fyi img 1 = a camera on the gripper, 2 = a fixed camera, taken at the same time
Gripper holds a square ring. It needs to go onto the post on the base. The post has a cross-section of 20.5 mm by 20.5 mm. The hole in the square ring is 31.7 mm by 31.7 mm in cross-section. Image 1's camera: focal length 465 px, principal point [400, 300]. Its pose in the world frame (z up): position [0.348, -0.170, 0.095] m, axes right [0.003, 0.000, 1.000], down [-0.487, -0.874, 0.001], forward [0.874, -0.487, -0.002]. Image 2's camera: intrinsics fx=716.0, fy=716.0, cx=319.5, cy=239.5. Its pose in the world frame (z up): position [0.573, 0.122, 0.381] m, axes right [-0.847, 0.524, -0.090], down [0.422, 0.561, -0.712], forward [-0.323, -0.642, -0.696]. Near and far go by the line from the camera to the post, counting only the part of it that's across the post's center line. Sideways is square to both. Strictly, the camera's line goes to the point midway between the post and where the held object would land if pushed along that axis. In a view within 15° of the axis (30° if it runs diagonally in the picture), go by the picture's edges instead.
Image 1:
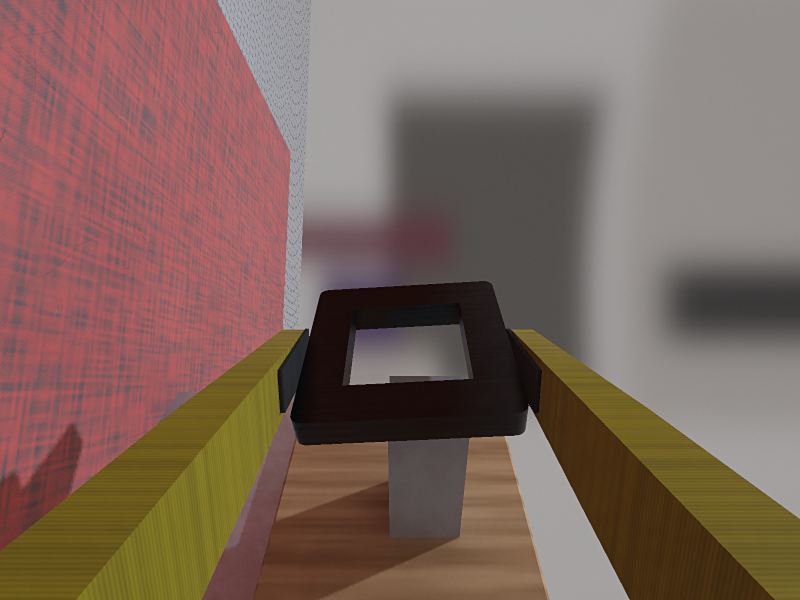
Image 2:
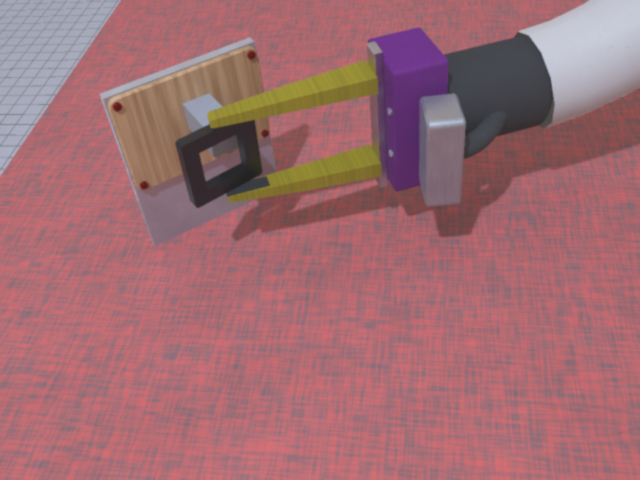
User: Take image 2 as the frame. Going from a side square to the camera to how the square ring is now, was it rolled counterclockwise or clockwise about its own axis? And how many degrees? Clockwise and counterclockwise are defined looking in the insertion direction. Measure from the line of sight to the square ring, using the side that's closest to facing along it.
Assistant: clockwise, 26°
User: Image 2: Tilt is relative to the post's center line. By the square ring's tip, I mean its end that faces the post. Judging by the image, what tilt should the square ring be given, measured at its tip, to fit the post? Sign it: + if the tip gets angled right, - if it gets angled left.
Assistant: 4°
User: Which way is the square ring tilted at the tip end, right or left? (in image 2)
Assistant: Left
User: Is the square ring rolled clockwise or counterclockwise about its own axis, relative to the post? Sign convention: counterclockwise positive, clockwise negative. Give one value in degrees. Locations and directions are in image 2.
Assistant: 0
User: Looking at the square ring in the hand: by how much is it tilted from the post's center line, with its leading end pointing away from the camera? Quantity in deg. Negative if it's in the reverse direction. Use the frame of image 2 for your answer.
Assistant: -6
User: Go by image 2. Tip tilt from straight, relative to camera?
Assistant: 6° toward the camera.
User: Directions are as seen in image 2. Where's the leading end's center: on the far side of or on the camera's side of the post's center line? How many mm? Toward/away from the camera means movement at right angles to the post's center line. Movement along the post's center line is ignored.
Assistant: far side, 0.6 mm
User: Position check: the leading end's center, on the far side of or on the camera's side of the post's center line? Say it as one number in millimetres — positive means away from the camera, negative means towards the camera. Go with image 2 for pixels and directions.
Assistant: 0.6
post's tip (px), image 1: [427, 400]
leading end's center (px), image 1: [408, 362]
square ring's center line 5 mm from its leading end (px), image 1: [407, 348]
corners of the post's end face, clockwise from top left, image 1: [389, 376], [461, 376], [470, 428], [387, 428]
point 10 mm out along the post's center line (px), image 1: [428, 370]
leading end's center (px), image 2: [217, 155]
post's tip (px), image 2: [225, 139]
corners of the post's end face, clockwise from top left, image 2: [208, 133], [236, 121], [241, 146], [215, 157]
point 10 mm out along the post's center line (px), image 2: [232, 147]
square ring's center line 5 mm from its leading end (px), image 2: [221, 158]
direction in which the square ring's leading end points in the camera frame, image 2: [-0.61, -0.56, 0.56]
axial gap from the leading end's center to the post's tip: 5.4 mm
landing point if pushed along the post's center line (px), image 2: [214, 151]
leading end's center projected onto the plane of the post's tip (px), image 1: [408, 377]
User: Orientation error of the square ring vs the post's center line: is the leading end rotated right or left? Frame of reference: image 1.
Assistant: right
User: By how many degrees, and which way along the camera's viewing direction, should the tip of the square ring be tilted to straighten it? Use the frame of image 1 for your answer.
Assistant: 6° toward the camera
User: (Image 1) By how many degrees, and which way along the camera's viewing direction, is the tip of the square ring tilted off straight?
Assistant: 6° away from the camera
